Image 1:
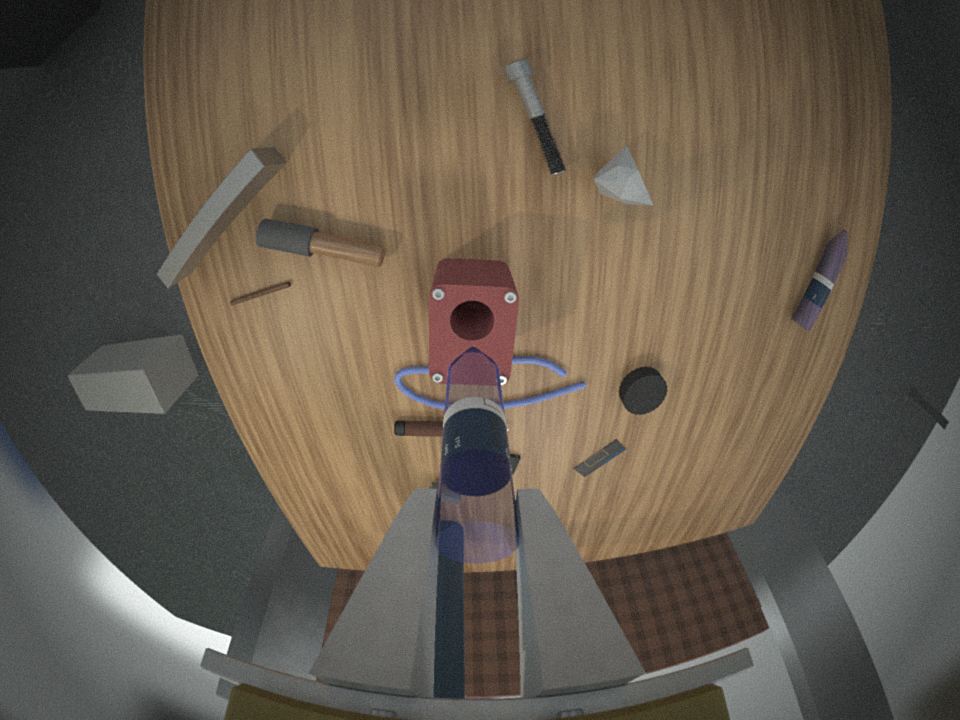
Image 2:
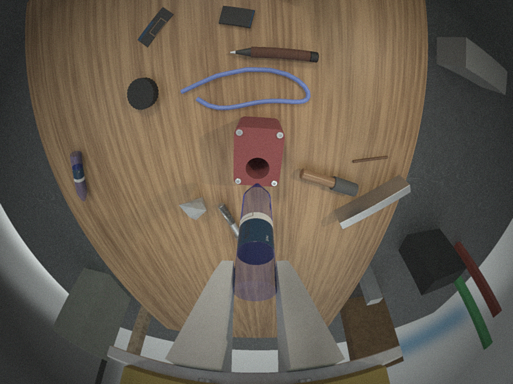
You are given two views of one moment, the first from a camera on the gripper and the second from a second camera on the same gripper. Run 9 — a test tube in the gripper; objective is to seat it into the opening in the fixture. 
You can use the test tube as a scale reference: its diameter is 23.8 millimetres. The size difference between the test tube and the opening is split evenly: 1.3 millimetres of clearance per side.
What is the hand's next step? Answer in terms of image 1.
It's lined up and straight, so slide it straight in.
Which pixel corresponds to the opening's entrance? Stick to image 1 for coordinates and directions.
(472, 321)
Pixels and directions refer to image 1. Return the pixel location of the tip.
(472, 351)
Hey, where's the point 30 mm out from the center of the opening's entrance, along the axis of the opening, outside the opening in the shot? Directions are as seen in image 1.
(472, 345)
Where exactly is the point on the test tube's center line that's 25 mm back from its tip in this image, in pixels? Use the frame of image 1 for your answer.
(473, 379)
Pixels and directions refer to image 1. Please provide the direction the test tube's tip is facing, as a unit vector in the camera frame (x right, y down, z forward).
[-0.02, -0.51, 0.86]
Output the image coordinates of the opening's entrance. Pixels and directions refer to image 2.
(257, 168)
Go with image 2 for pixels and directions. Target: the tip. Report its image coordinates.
(257, 185)
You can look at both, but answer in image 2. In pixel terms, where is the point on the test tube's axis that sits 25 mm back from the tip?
(256, 201)
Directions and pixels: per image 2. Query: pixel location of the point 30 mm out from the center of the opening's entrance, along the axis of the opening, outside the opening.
(257, 182)
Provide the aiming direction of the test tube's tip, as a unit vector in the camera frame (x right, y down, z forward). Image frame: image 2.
[0.02, -0.54, 0.84]
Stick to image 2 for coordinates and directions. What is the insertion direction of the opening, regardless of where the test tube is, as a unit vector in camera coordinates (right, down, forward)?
[0.02, -0.54, 0.84]
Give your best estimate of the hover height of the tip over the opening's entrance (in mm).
36.6
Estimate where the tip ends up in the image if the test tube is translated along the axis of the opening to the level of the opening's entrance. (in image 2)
(257, 168)
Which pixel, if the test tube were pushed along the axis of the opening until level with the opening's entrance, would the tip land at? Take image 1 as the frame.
(472, 321)
